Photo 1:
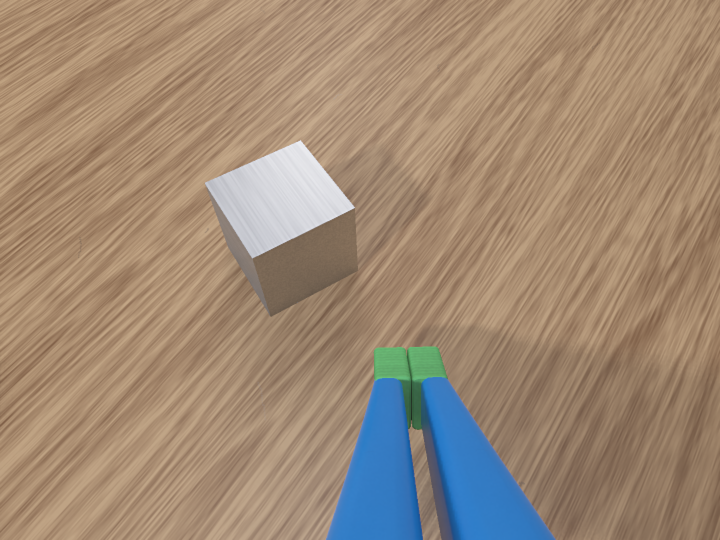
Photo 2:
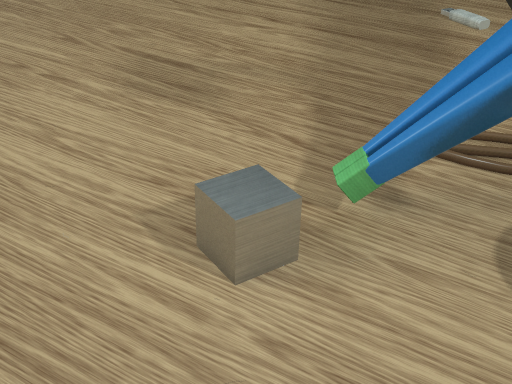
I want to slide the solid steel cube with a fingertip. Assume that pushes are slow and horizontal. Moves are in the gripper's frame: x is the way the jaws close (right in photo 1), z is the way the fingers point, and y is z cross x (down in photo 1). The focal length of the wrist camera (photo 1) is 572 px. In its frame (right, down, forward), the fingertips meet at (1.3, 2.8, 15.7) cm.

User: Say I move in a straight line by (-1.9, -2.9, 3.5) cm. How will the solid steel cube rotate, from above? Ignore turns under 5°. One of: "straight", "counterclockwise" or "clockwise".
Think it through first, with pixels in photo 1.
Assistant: The push goes from (406, 370) to (340, 239).
In photo 1, it goes mostly up.
The center of mass is at (285, 229). Projected to the push's height, it's at (286, 235).
The push's line passes right of the center of mass.
Pushing up, right of the center of mass, turns it counterclockwise.
Answer: counterclockwise

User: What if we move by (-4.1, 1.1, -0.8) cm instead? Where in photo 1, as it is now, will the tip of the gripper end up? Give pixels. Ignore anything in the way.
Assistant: (256, 425)

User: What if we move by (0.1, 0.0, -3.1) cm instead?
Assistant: (421, 432)
